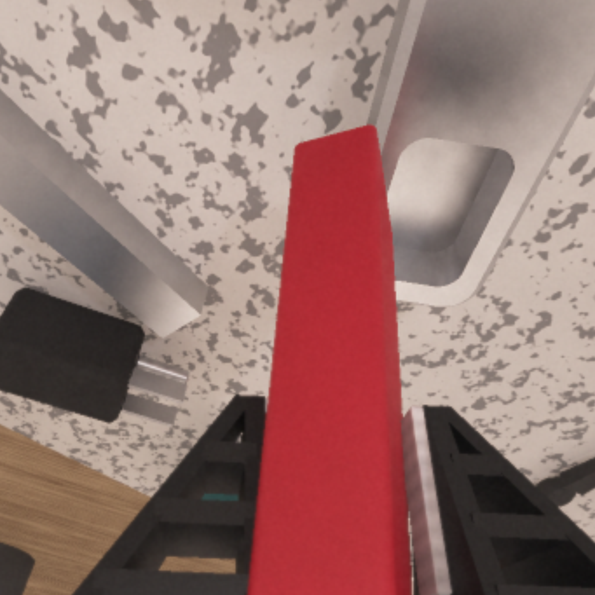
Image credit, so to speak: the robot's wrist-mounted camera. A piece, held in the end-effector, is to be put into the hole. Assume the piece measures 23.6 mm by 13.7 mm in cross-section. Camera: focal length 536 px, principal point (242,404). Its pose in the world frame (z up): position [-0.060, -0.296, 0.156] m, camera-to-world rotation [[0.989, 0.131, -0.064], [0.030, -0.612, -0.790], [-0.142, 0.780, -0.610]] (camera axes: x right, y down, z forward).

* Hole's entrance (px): (433,220)
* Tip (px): (346,194)
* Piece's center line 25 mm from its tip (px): (344,294)
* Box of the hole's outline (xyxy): [361, 134, 524, 289]
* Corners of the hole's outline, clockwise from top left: (406,134), (524,152), (454,289), (361,275)
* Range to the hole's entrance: 11.4 cm
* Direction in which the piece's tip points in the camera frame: [0.11, -0.83, 0.54]
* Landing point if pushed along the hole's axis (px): (346,183)
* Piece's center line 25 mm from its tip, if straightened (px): (342,283)

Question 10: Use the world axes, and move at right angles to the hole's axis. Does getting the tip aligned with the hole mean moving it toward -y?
Yes

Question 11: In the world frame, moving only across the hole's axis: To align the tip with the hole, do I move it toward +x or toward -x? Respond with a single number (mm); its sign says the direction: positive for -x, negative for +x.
-17.5

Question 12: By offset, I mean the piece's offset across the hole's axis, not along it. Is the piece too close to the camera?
Yes.

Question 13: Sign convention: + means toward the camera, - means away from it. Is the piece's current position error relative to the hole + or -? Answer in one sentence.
The error is +.

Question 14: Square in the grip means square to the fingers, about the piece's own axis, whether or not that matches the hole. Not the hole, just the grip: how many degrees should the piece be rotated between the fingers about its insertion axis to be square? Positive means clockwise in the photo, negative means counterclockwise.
24°

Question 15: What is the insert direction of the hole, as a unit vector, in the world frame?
[0.00, 0.00, -1.00]

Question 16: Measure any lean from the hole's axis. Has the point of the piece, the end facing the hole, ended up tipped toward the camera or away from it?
Toward the camera

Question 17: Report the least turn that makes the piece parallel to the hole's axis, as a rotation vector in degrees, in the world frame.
[-5, -2, 0]

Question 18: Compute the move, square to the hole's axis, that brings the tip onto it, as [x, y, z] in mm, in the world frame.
[17.5, -5.6, 0.0]

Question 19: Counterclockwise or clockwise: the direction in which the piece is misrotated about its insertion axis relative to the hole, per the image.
counterclockwise

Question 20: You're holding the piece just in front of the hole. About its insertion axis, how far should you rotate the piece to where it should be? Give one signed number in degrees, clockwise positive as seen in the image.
+24°

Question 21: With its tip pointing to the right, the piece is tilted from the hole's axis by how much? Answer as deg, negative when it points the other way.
0

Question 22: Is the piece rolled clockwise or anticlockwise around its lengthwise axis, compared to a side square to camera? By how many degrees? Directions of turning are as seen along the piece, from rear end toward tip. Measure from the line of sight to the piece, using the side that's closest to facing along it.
11 deg anticlockwise
